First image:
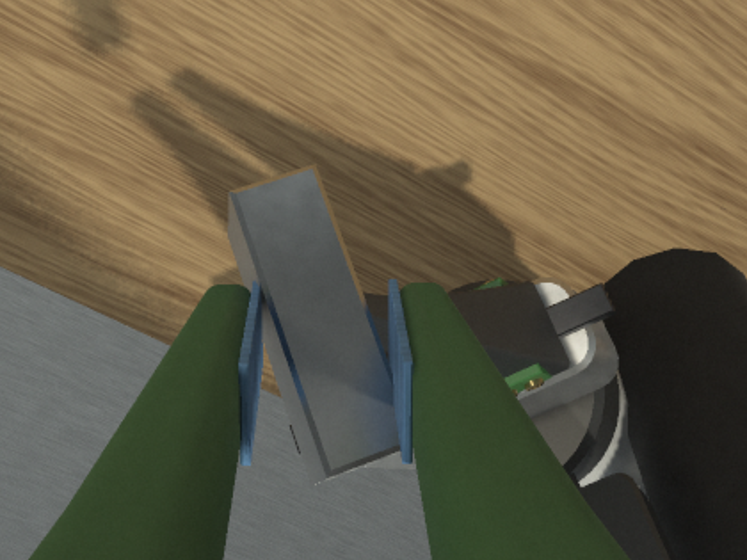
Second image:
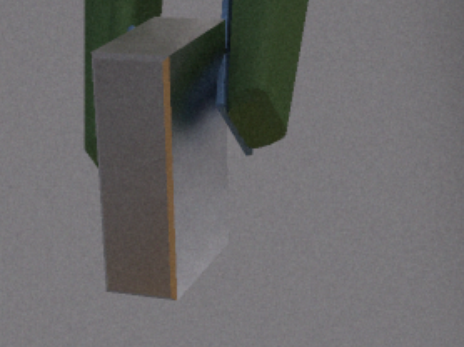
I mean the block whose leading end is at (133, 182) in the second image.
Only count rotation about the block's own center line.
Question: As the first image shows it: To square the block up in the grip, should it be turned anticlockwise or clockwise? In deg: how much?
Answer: 19° clockwise
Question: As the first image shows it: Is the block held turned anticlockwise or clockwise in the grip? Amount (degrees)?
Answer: 19° anticlockwise
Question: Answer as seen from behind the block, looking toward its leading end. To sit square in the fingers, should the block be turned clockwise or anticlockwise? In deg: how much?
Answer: 19° clockwise
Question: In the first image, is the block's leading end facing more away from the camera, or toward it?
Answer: away
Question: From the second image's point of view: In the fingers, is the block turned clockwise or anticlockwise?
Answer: clockwise
